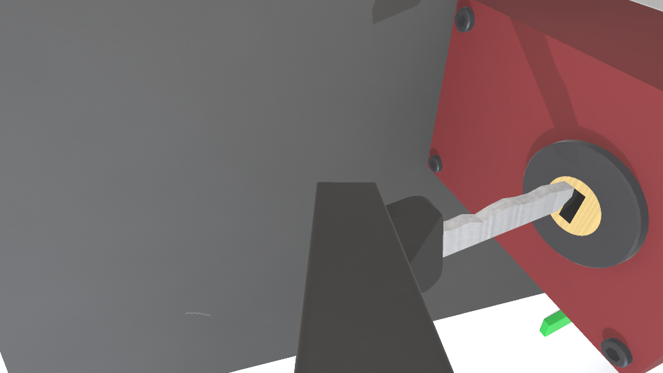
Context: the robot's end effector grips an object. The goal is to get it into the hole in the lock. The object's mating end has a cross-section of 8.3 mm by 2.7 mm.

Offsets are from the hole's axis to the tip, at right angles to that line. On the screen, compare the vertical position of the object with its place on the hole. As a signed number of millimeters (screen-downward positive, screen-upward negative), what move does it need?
+3.8 mm

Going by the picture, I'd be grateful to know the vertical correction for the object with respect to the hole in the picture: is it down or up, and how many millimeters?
Down, 3.8 mm

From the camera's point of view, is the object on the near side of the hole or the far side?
The near side.

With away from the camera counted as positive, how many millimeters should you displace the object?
5.4 mm

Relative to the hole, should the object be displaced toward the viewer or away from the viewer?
Away from the viewer

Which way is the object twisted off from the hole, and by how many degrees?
Counterclockwise, 6°

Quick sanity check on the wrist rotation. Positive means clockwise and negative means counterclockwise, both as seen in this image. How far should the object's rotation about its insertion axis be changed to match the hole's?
6°

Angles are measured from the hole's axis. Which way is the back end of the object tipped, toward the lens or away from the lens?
Away from the lens
